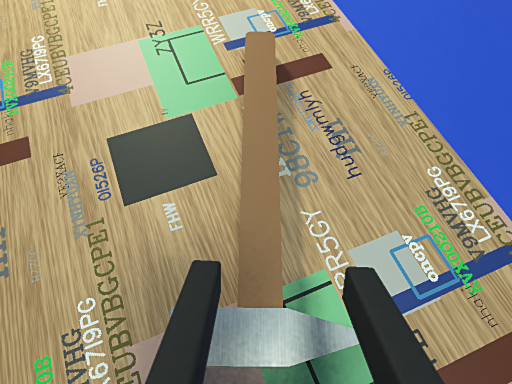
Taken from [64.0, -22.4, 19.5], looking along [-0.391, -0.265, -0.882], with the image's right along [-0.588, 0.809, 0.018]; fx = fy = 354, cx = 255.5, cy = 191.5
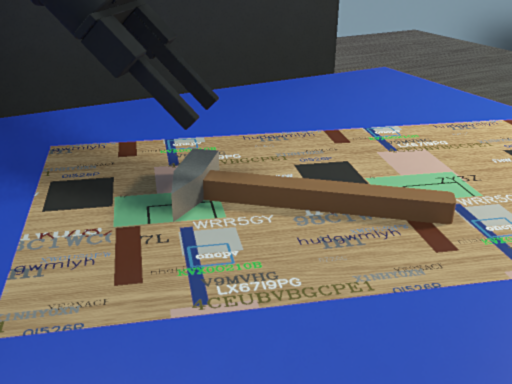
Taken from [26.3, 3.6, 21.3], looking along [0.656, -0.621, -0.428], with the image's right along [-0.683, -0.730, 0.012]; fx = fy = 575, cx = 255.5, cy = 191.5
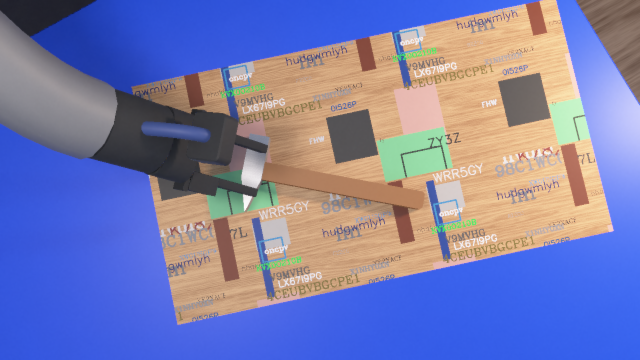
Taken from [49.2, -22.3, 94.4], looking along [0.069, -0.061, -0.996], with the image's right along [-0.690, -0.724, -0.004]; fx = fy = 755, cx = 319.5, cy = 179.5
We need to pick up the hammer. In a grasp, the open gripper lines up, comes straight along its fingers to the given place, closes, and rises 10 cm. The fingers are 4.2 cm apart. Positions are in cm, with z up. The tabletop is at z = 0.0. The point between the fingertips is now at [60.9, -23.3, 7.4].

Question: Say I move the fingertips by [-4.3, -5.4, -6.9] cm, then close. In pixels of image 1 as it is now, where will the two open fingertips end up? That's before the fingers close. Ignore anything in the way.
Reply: [203, 197] and [273, 200]

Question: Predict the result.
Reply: A finger hits the hammer on the way in.

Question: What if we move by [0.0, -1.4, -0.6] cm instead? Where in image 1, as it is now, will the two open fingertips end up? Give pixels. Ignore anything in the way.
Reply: [193, 259] and [306, 264]

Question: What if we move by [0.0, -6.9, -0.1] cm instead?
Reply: [87, 177] and [192, 181]
